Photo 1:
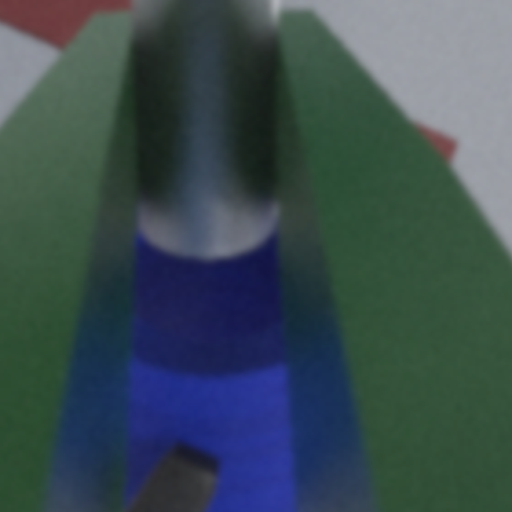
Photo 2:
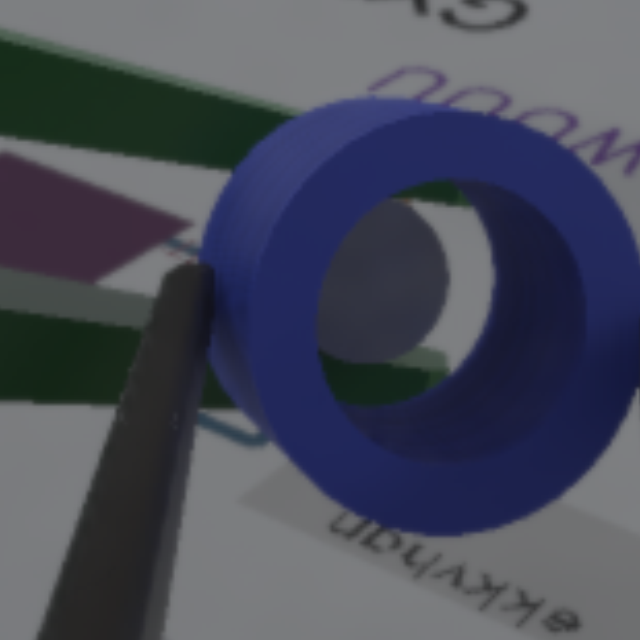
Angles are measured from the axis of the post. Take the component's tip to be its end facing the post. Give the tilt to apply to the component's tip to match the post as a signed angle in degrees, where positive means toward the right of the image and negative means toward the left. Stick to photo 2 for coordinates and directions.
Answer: +9°
